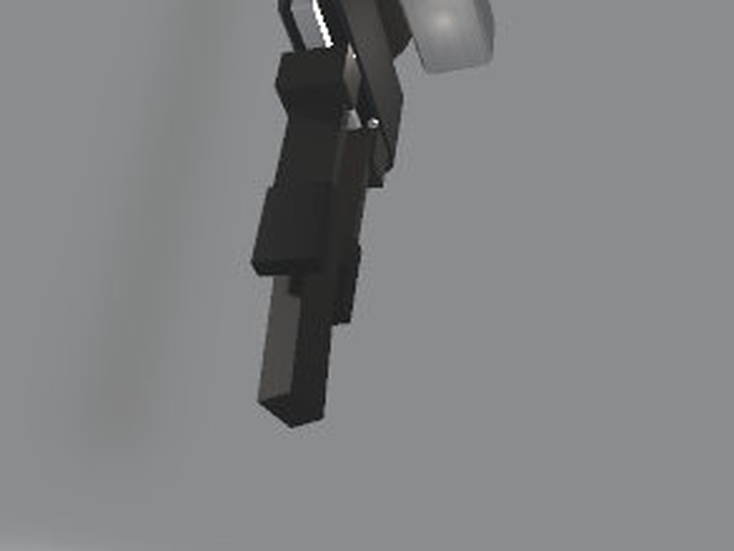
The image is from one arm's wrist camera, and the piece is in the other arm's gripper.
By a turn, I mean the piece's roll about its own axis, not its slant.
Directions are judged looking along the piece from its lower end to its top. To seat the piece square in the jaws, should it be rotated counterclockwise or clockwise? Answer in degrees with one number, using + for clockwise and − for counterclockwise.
16
